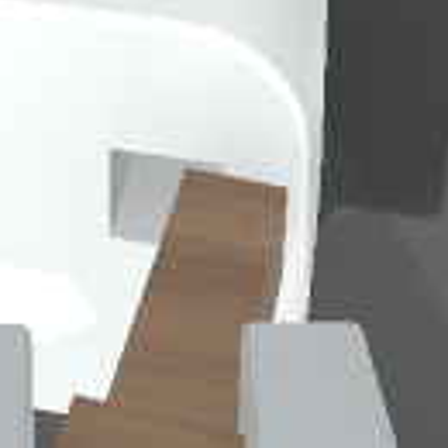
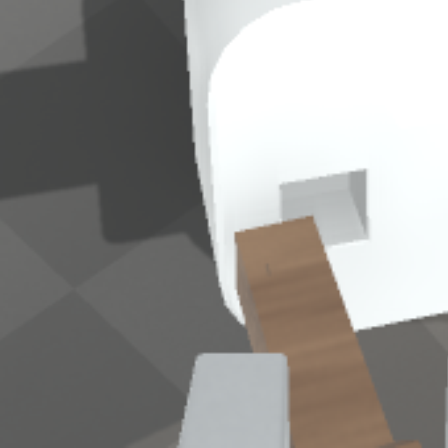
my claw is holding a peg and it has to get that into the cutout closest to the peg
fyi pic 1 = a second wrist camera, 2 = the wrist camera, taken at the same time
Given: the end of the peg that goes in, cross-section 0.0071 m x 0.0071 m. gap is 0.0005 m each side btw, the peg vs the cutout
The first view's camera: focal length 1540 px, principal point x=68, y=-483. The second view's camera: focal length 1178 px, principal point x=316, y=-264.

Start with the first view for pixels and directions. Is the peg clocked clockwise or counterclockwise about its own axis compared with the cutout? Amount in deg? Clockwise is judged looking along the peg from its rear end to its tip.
1° clockwise
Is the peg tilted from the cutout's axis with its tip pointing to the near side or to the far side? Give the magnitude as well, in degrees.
6° to the far side
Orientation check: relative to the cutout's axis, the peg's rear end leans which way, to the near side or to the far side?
Near side
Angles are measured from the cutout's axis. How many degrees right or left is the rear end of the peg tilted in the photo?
4° left.
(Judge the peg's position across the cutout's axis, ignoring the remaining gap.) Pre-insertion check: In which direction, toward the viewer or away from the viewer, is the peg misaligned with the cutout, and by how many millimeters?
Toward the viewer, 2 mm
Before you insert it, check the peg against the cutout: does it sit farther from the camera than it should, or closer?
Closer
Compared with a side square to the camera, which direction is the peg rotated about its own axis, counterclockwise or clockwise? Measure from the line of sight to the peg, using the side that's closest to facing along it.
Counterclockwise
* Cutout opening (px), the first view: x=165, y=203
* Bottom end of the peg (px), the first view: x=234, y=221
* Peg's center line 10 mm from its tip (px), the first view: x=205, y=324
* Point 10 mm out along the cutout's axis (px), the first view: x=140, y=316
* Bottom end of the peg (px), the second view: x=274, y=252
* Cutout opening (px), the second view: x=324, y=213
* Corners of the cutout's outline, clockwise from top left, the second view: x=280, y=185, x=366, y=170, x=367, y=240, x=283, y=256
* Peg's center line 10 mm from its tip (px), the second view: x=304, y=348
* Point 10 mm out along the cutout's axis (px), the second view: x=351, y=296
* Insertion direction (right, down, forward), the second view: [-0.22, -0.33, 0.92]
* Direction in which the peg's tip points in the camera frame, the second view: [-0.28, -0.42, 0.86]
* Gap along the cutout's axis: 2 mm
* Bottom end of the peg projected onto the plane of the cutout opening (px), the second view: x=269, y=235
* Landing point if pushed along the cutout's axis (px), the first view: x=238, y=199
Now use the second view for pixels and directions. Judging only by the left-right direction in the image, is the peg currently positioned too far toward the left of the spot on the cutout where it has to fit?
Yes
